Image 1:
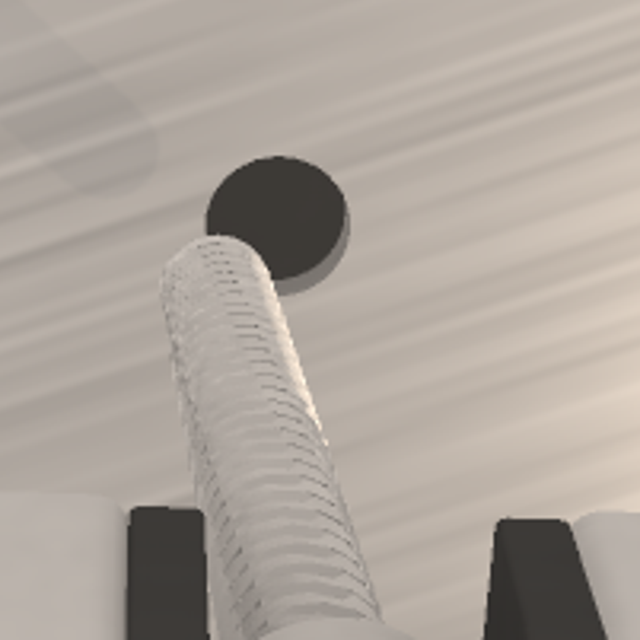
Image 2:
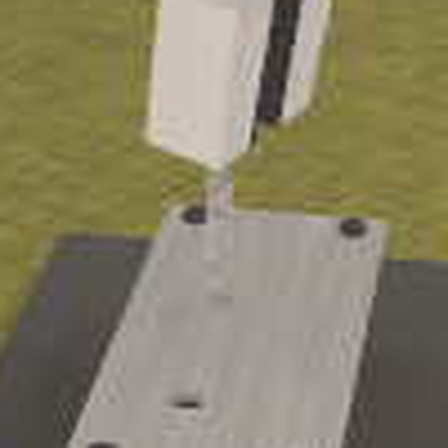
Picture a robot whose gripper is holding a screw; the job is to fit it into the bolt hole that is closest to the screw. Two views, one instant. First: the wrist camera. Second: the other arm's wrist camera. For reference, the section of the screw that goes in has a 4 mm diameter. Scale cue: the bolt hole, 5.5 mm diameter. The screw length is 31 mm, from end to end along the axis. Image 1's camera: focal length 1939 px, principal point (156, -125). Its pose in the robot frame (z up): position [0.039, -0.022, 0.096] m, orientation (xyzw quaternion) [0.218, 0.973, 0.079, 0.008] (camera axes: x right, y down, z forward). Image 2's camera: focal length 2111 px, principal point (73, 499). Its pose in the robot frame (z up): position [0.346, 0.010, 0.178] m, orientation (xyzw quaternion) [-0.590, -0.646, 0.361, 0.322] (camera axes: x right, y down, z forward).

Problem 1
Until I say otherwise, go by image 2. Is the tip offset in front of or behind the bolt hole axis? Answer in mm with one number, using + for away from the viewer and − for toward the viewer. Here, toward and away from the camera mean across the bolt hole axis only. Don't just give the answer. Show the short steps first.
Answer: Image 2: tip at (215, 280), bolt hole at (220, 302)
Image 1: tip at (214, 285), bolt hole at (277, 226)
Let g be the gap along the axis, d the offset away from image 2's camera, and s the offset to the right in image 2
s ≈ -0.9 mm
In image 2 it looks 3.4 mm out along the axis: 0.89 g + 0.45 d = 3.4
In image 1 it looks -2.6 mm across the axis (right is positive): 0.97 d + 0.22 s = -2.6
Solving: g = 5.1 mm, d = -2.5 mm
Final answer: -2.5

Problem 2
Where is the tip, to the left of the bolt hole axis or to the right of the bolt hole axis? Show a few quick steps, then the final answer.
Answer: Tip at (215, 280), bolt hole at (220, 302)
Gap along the axis ≈ 5.1 mm
Pushed straight in, it lands at (214, 309)
Its miss has a component of 5.4 px to the left
Scale that way ≈ 6.31 px/mm
Offset = 5.4 / 6.31 = 0.9 mm
Final answer: left

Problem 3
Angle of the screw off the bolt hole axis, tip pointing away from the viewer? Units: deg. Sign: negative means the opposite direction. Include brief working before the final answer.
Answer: If it were straight, the screw would be seen about 64° from end-on
It's seen about 66° from end-on
Its tail end leans 66 - 64 = 2° away from the viewer, so its tip points toward the viewer
Final answer: -2

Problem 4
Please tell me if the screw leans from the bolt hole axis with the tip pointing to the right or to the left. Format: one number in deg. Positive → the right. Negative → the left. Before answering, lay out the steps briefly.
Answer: Tip at (215, 280)
10 mm back along its center line: (218, 221)
If it were straight, that would be at (217, 221)
The difference has a component of 1.4 px to the right
At about 6.48 px/mm, that's 1.4 / 6.48 = 0.2 mm
Its tail end leans asin(0.2 / 10) = 1° that way, so its tip points to the left
Final answer: -1

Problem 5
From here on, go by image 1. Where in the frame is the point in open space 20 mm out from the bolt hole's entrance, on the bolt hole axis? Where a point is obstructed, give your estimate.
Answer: (336, 470)

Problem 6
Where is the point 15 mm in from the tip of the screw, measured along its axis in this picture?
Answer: (264, 485)

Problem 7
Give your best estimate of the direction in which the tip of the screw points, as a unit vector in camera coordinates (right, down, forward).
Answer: [-0.06, -0.16, 0.99]

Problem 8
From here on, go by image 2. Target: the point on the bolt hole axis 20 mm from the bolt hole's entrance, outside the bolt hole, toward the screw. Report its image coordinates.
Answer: (223, 185)

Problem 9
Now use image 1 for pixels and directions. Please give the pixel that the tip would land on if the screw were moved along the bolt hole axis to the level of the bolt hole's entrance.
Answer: (208, 236)
